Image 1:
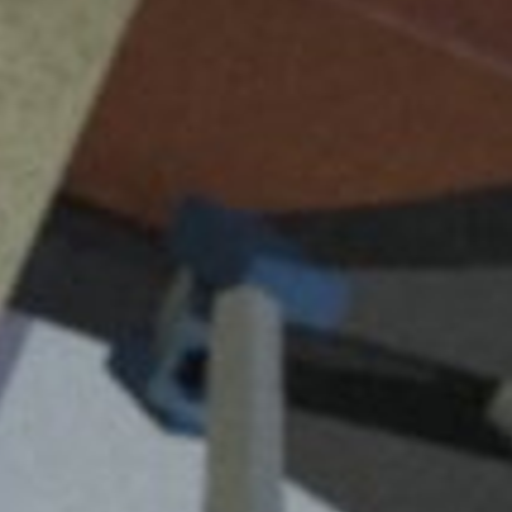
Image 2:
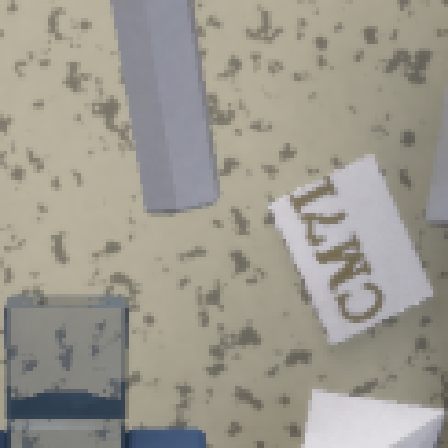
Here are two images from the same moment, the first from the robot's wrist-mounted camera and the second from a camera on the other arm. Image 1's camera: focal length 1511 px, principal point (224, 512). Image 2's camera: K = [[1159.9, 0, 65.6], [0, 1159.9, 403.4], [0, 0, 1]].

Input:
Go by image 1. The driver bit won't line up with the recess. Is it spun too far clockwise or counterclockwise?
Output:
It's spun 16° too far counterclockwise.
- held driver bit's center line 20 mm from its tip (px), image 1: (243, 402)
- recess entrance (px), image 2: (66, 301)
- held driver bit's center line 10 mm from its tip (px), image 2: (168, 105)
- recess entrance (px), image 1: (204, 375)
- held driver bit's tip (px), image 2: (184, 208)
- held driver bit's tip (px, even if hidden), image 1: (245, 313)

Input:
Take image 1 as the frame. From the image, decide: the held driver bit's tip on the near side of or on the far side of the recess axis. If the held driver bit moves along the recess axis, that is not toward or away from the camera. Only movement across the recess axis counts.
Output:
near side

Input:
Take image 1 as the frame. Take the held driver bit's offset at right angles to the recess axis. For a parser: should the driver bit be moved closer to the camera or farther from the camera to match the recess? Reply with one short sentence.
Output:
It should be moved farther from the camera.

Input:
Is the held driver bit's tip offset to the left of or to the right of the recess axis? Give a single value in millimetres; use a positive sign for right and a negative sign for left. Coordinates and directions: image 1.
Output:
+4.8

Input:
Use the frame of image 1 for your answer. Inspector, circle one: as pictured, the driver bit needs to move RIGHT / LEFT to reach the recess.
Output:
Left
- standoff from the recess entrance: 9.2 mm
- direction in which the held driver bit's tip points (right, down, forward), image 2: [0.18, 0.95, 0.26]
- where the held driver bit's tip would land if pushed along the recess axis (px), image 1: (244, 292)
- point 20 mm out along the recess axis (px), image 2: (66, 94)

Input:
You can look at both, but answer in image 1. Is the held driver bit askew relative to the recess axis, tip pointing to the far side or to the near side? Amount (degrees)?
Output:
11° to the near side

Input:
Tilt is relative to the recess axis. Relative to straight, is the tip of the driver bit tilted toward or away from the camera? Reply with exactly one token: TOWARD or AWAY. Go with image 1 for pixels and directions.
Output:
TOWARD
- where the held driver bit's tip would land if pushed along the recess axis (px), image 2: (182, 301)
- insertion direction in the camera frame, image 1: [0.00, -0.41, 0.91]
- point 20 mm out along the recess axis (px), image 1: (202, 433)

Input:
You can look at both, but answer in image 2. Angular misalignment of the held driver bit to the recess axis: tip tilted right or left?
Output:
right

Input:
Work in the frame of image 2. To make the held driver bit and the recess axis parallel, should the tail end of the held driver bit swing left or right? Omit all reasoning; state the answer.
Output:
right
